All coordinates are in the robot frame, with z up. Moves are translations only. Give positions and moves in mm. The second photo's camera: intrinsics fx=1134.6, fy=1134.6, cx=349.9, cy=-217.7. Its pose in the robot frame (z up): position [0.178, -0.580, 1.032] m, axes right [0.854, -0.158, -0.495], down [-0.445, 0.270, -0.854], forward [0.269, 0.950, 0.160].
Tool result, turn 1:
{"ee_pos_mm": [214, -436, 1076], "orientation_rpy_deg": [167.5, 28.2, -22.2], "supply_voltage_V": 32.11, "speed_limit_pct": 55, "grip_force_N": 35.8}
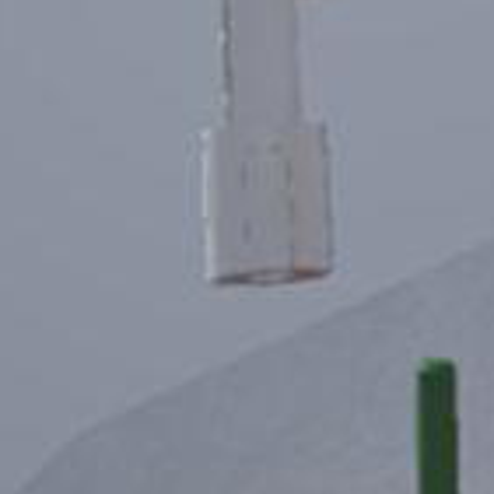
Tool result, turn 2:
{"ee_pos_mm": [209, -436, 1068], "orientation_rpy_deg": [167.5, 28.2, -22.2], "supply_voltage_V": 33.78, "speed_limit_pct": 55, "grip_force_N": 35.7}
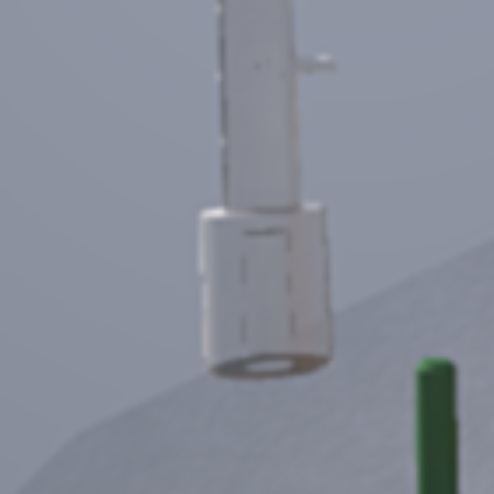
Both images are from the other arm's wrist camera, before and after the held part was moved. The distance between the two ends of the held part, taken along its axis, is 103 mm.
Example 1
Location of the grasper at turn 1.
[214, -436, 1076]
